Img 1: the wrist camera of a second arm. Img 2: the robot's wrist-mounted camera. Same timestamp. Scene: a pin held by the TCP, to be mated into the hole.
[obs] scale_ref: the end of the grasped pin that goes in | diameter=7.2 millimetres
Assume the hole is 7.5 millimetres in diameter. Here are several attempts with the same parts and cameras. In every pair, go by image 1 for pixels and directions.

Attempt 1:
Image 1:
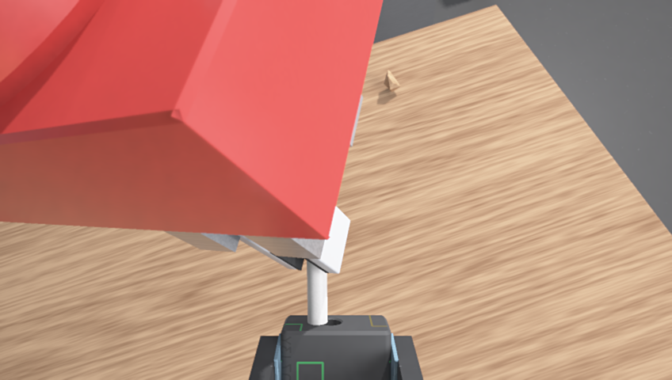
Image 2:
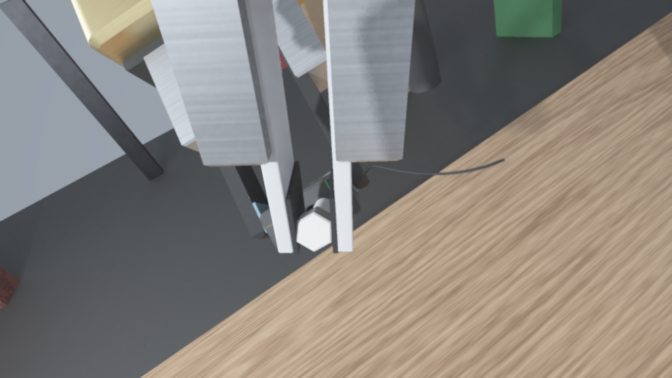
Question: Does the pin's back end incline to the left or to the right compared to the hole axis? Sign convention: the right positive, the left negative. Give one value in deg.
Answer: -1
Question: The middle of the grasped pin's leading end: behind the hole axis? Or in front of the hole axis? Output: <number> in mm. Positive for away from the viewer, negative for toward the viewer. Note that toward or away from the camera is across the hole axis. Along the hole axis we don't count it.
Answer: -0.5
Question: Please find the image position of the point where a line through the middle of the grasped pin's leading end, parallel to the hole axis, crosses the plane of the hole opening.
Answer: [317, 322]

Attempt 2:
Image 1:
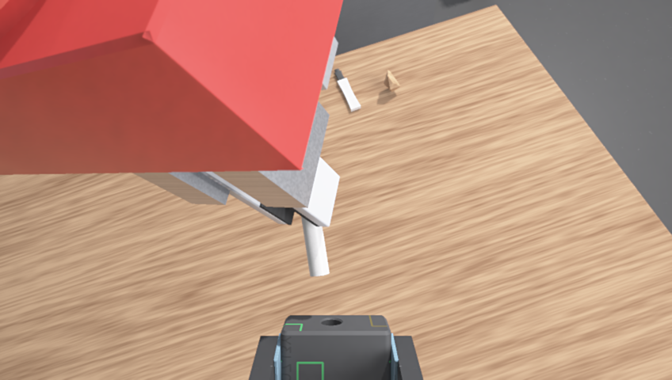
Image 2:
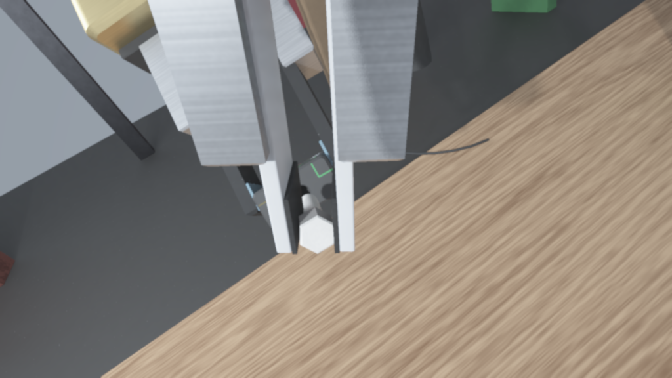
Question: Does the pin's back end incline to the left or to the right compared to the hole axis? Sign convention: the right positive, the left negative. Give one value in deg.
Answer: -9
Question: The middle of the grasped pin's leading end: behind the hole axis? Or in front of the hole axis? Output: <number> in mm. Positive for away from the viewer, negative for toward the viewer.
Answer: 2.8
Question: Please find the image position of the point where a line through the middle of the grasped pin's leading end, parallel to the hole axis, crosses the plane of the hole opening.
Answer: [319, 319]

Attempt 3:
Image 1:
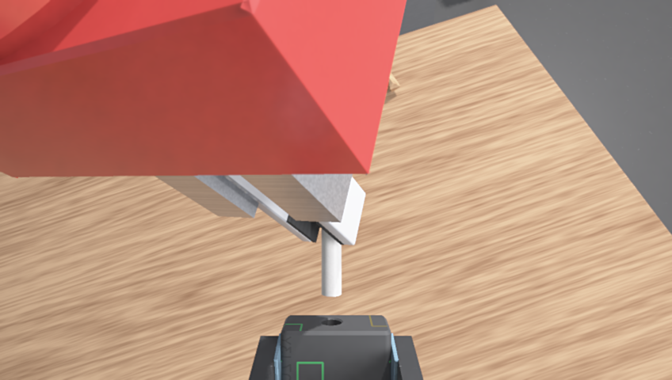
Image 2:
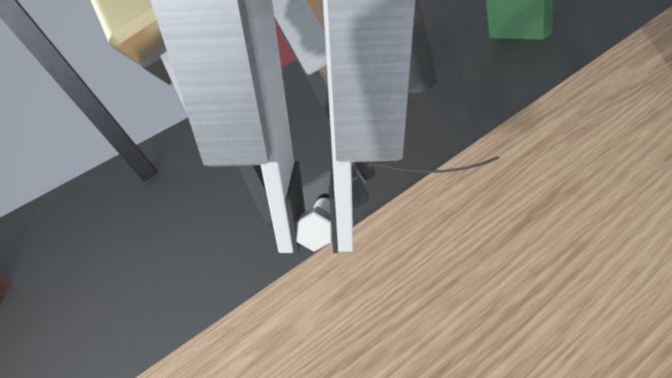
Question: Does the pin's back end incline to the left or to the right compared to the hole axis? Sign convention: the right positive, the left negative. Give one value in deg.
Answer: 0
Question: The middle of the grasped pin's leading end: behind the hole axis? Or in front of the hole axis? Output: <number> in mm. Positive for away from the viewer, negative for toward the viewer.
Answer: 0.0
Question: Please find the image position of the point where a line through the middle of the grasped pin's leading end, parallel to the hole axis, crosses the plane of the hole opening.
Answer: [331, 321]
